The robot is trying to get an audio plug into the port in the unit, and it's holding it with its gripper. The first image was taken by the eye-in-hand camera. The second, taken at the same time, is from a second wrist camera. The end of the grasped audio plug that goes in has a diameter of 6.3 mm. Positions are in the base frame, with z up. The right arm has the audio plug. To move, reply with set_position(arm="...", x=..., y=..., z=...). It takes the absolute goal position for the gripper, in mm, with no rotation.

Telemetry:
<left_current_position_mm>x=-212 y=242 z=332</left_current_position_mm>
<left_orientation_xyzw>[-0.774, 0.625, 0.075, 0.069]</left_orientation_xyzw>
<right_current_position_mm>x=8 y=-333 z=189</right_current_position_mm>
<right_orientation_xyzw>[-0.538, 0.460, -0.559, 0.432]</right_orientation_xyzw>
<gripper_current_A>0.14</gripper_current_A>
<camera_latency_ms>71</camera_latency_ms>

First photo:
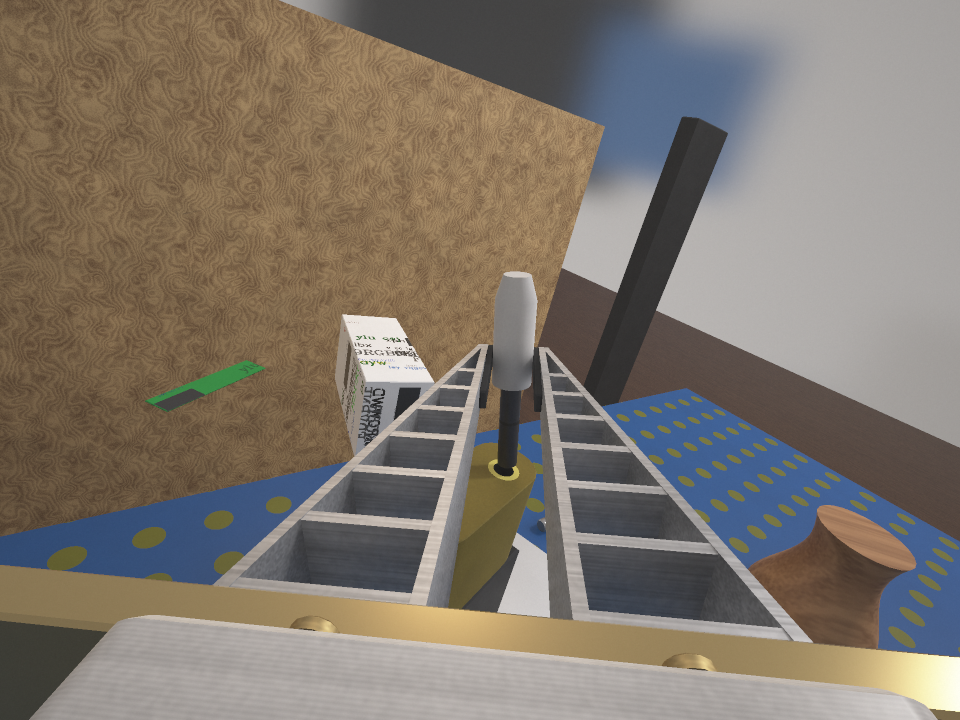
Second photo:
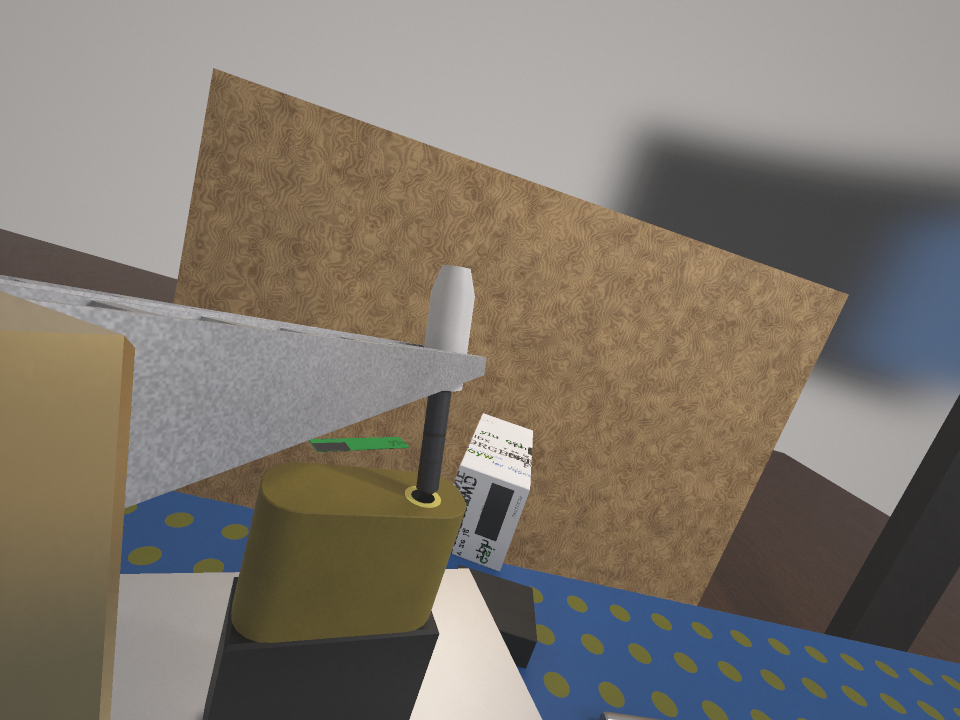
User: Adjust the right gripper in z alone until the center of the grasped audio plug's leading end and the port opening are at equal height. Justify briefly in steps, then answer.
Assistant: Now at x=8 y=-333 z=189
Move by x=0 y=0 z=-2
x: 8 + 0 = 8
y: -333 + 0 = -333
z: 189 - 2 = 187
So: set_position(arm="right", x=8, y=-333, z=187)

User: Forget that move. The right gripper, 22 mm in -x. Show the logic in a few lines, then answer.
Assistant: Now at x=8 y=-333 z=189
Move by x=-22 y=0 z=0
x: 8 - 22 = -14
y: -333 + 0 = -333
z: 189 + 0 = 189
So: set_position(arm="right", x=-14, y=-333, z=189)
